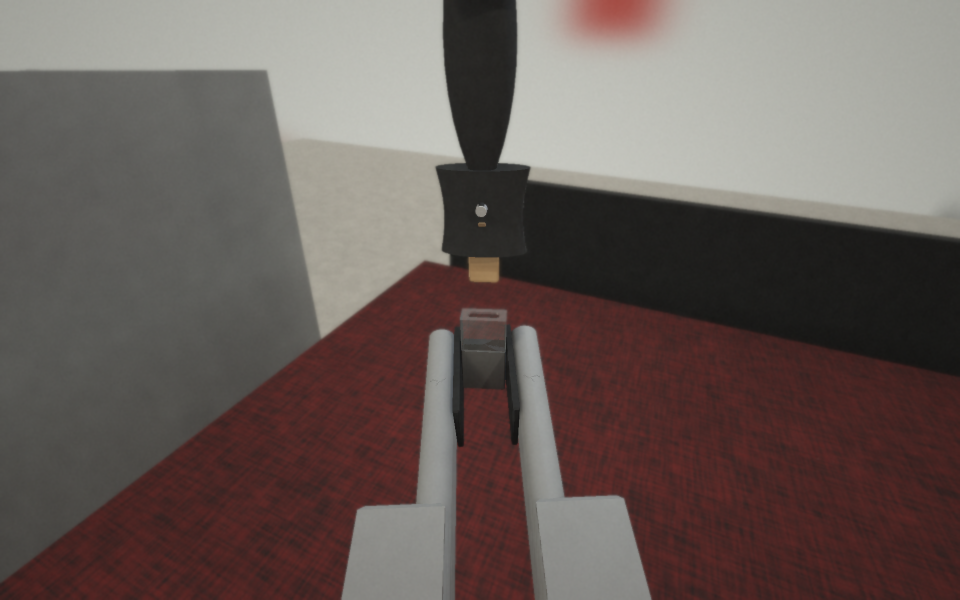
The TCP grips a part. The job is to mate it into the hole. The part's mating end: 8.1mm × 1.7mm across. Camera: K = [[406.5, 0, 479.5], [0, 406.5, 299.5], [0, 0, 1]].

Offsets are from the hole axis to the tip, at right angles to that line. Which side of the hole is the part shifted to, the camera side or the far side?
The far side, 5 mm.
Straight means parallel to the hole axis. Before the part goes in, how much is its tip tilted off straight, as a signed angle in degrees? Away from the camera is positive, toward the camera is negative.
+3°
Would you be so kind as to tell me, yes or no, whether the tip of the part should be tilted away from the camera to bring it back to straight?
No
